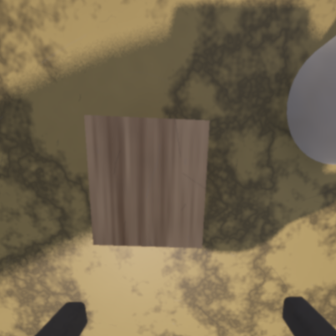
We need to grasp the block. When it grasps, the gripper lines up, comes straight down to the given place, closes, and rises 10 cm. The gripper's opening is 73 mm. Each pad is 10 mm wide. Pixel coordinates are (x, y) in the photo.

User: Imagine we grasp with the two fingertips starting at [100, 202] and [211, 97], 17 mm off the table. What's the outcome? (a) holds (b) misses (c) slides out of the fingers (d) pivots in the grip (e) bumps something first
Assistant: c
